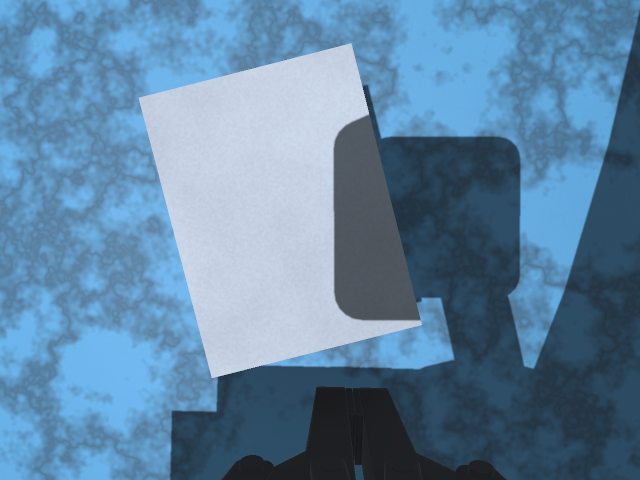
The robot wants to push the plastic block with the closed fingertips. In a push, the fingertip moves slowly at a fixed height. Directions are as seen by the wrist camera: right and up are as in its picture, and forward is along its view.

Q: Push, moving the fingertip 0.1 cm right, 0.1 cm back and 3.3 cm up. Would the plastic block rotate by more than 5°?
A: Yes

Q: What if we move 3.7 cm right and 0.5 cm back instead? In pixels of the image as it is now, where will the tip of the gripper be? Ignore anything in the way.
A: (493, 416)

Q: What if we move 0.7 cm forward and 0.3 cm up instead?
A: (349, 391)

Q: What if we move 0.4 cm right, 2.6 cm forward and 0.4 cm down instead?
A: (358, 395)

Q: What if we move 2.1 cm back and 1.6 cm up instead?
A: (356, 372)
